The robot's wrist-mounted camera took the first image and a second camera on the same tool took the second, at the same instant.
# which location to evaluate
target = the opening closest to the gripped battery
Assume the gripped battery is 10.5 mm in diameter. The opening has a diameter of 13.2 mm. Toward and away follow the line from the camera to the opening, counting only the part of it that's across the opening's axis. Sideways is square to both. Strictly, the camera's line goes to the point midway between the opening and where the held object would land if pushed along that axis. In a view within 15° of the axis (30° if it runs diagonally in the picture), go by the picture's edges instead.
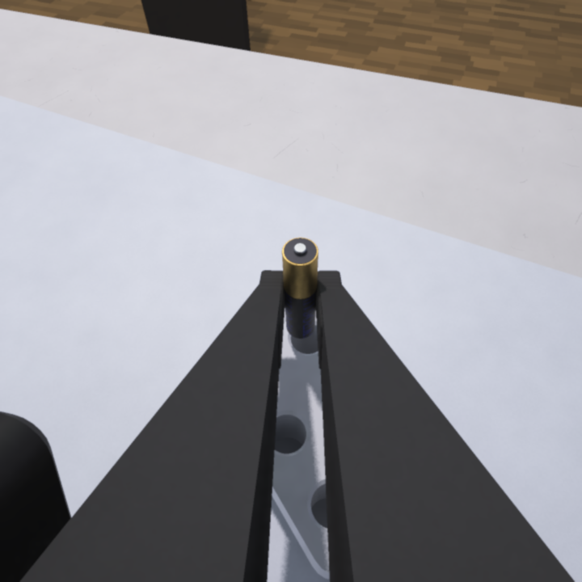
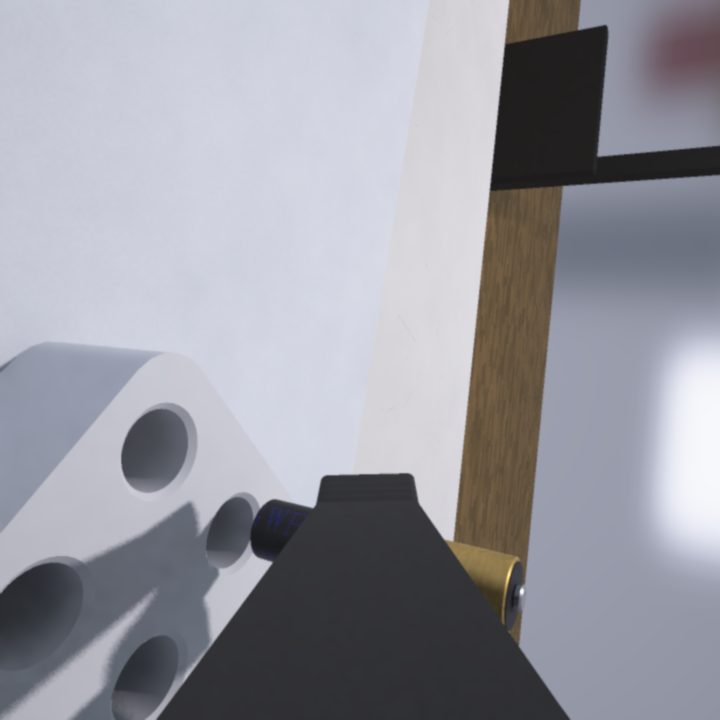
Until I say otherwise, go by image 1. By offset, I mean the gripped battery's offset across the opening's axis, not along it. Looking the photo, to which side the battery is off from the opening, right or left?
Left
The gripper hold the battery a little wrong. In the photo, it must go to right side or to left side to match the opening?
Right side
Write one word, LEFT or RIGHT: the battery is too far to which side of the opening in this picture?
LEFT
